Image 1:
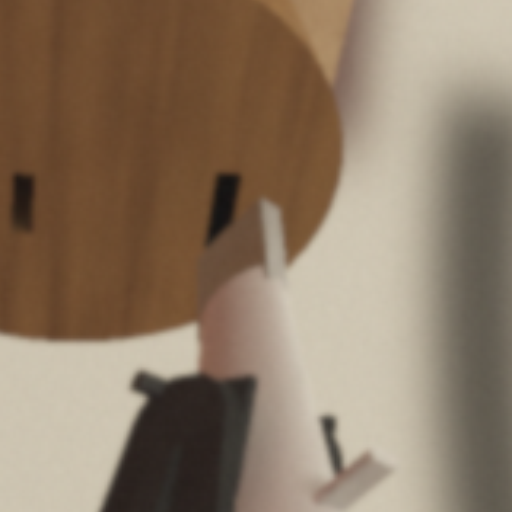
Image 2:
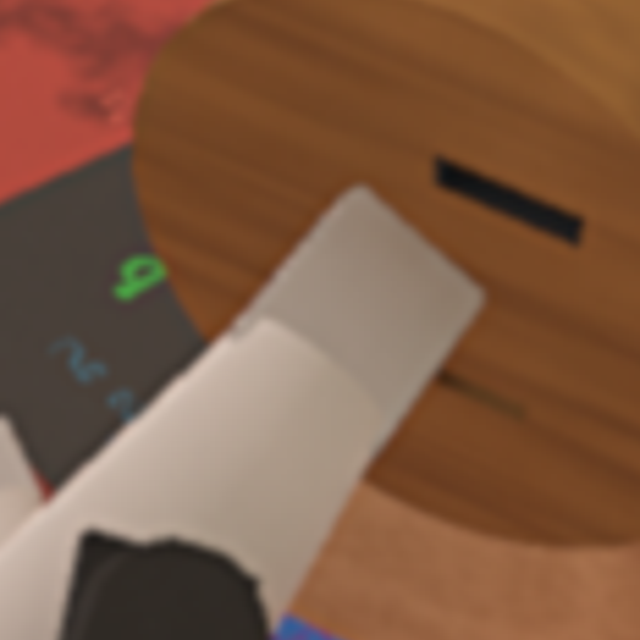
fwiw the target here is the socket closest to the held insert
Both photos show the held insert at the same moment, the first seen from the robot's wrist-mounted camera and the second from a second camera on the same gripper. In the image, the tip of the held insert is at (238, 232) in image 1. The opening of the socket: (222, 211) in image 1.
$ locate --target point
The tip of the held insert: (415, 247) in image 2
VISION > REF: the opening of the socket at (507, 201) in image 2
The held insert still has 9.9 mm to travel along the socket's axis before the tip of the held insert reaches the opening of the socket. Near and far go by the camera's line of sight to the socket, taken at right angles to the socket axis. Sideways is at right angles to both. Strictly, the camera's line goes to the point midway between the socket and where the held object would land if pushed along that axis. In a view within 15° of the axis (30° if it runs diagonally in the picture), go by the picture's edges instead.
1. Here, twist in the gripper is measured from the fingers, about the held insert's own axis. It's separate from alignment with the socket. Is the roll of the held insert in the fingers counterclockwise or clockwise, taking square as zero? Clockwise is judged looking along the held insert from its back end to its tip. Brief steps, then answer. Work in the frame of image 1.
Across its tip, its midline runs from (229, 227) to (246, 237)
Square in the fingers, that would run from (230, 225) to (245, 238)
So it's rolled about 10° counterclockwise
So: Counterclockwise
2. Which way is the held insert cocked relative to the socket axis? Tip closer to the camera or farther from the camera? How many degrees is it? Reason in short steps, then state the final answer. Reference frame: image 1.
If it were straight, the held insert would be seen about 40° from end-on
It's seen about 37° from end-on
Its back end leans 40 - 37 = 3° closer to the camera, so its tip points farther from the camera
So: Farther, 3°
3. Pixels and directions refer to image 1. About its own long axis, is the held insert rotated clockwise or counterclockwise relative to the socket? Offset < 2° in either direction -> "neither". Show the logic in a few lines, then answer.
Across its tip, its midline runs from (229, 227) to (246, 237)
Matched to the socket, that would run from (226, 231) to (249, 233)
So it's rolled about 30° clockwise
So: Clockwise
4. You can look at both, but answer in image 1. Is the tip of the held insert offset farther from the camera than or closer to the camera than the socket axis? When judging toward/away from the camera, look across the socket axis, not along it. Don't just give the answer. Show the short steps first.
Image 1: tip at (238, 232), socket at (222, 211)
Image 2: tip at (415, 247), socket at (507, 201)
Let g be the gap along the axis, d the offset away from image 1's camera, and s the offset to the right in image 1
s ≈ 1.5 mm
In image 1 it looks 3.4 mm out along the axis: 0.62 g + 0.78 d - 0.01 s = 3.4
In image 2 it looks 7.9 mm out along the axis: 0.73 g - 0.45 d - 0.52 s = 7.9
Solving: g = 9.8 mm, d = -3.4 mm
So: Closer
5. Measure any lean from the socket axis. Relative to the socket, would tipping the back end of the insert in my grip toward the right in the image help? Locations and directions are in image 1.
Yes
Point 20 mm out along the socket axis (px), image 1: (243, 296)
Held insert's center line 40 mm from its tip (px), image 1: (250, 438)
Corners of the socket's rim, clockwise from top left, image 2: (434, 152), (585, 218), (579, 249), (431, 184)
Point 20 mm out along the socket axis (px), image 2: (393, 341)
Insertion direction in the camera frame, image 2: [0.39, -0.63, 0.68]
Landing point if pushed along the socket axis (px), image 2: (470, 182)
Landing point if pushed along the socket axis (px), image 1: (228, 193)
